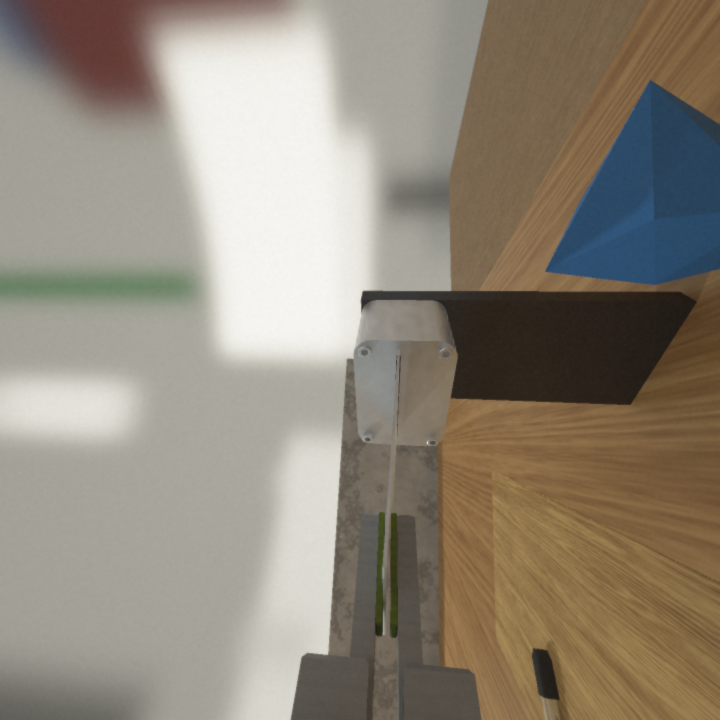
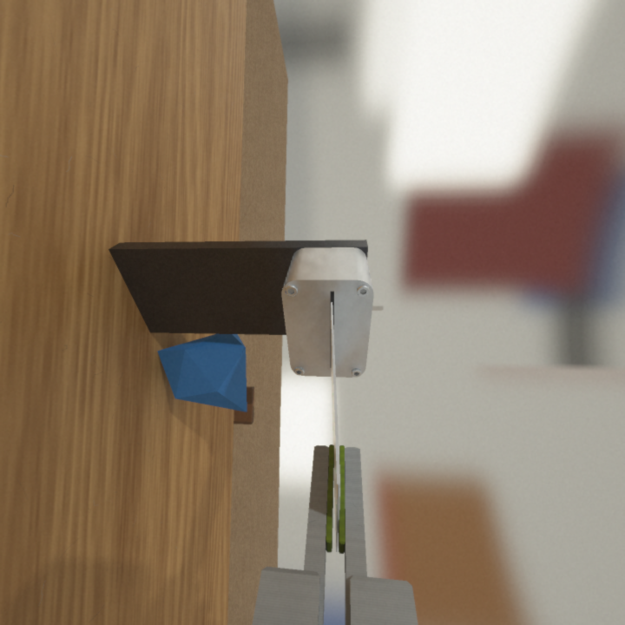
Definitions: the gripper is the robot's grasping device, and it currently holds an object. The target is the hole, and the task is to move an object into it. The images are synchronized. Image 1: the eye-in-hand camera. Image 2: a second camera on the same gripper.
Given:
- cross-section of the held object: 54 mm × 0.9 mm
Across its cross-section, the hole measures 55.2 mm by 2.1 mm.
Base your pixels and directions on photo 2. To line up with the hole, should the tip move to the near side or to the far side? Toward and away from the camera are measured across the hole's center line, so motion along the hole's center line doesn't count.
Near side
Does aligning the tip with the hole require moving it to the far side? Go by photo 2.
No
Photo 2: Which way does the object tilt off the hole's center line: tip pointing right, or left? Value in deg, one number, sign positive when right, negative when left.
-2.1
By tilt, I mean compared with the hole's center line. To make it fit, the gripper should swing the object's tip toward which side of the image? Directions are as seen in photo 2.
Right
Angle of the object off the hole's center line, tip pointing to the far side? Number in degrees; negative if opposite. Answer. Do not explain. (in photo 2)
0.7
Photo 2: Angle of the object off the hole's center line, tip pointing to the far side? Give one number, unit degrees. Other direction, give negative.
0.7
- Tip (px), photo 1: [397, 395]
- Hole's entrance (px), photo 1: [396, 400]
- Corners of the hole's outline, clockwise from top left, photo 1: [396, 356], [400, 356], [397, 437], [393, 436]
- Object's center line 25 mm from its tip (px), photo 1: [394, 435]
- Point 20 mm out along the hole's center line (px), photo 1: [396, 431]
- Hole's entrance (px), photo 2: [332, 333]
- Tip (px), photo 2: [331, 342]
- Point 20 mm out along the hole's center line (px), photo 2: [331, 359]
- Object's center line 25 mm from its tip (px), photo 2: [332, 376]
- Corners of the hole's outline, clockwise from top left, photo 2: [330, 291], [334, 291], [333, 367], [330, 367]
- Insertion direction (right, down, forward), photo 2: [0.07, -0.59, 0.80]
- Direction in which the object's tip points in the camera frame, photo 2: [0.04, -0.58, 0.81]
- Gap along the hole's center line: 1.6 mm
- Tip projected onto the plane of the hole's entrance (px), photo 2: [331, 340]
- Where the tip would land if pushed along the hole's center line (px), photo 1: [397, 392]
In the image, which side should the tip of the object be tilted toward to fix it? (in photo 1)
Left
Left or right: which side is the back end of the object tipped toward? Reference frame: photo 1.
Left
